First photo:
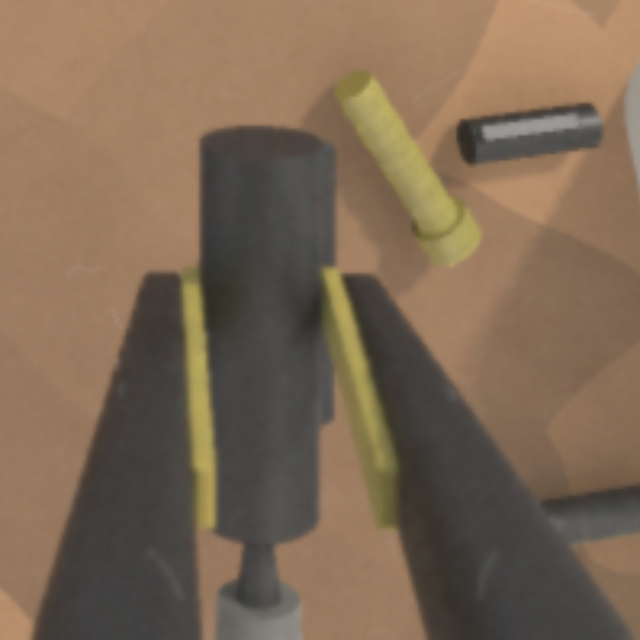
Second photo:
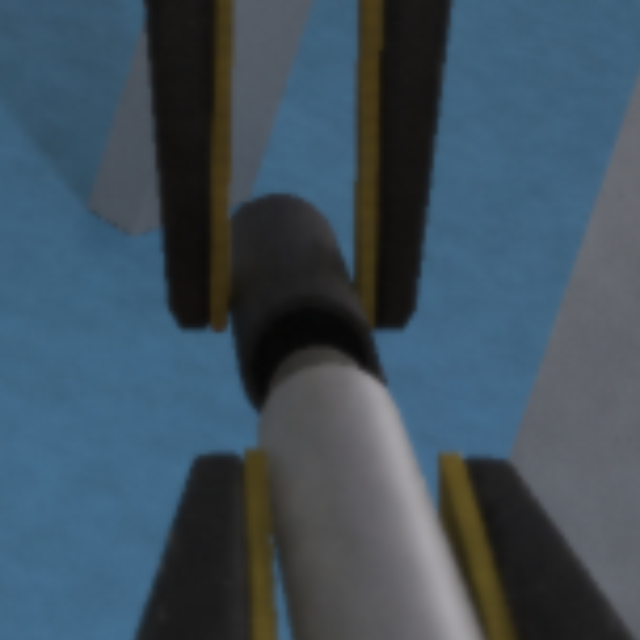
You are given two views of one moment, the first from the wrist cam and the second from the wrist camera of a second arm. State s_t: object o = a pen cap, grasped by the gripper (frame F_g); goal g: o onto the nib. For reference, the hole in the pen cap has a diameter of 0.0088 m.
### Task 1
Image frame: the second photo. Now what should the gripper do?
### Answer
It's lined up and straight, so guide it straight on.
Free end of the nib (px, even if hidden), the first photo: [258, 534]
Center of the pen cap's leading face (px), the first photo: [258, 516]
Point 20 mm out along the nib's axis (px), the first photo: [260, 302]
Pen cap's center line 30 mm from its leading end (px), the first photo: [260, 169]
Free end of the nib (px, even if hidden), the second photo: [311, 372]
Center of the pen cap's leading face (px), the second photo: [309, 366]
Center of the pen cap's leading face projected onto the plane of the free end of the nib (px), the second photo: [311, 372]
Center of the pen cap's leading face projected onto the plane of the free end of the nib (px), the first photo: [258, 534]
